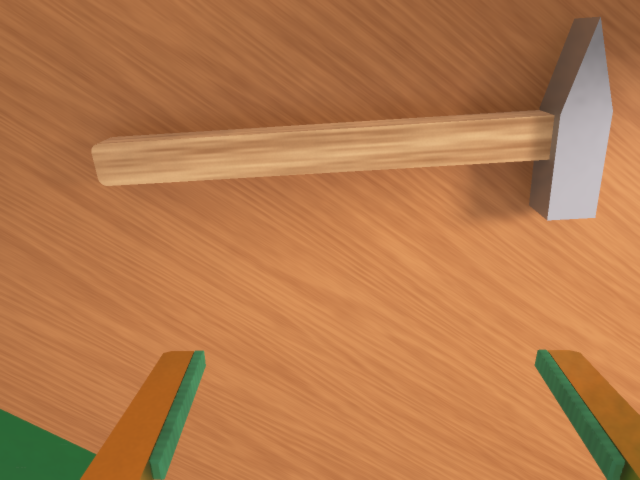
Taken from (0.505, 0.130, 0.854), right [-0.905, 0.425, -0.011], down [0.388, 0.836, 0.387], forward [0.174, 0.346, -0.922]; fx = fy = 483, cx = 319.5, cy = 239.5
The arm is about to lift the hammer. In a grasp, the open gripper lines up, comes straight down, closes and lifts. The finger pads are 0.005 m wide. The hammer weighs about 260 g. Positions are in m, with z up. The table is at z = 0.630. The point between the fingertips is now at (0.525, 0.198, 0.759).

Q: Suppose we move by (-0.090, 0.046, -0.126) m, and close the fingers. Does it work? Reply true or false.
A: true

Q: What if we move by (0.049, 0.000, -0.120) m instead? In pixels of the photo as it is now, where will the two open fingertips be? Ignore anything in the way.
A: (175, 241) and (336, 240)

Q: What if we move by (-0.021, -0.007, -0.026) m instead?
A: (280, 253) and (565, 252)
